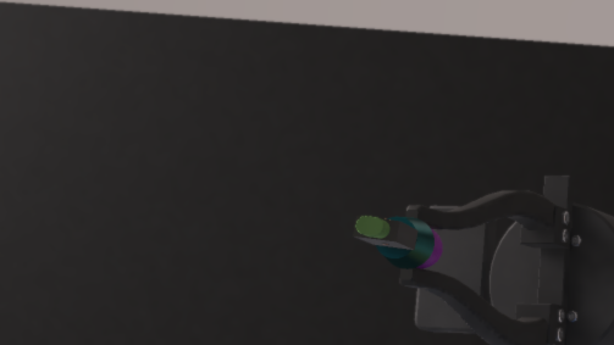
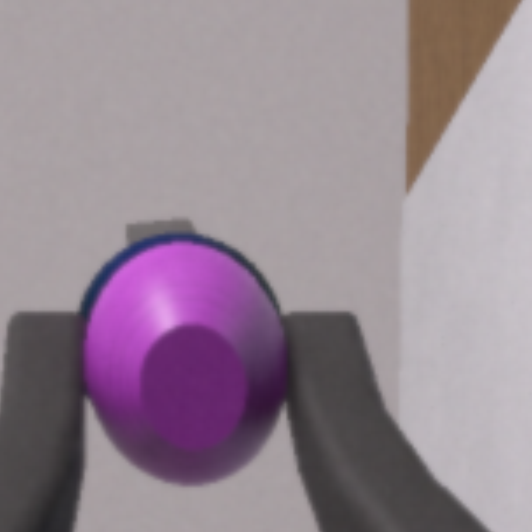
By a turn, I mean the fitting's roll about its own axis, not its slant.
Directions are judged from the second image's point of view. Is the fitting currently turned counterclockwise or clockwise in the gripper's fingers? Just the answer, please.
Counterclockwise
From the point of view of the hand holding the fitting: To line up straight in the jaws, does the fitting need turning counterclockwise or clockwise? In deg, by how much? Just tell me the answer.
Clockwise, 6°
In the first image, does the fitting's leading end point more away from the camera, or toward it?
Toward
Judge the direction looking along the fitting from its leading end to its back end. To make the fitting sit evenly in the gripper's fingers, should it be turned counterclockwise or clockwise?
Counterclockwise
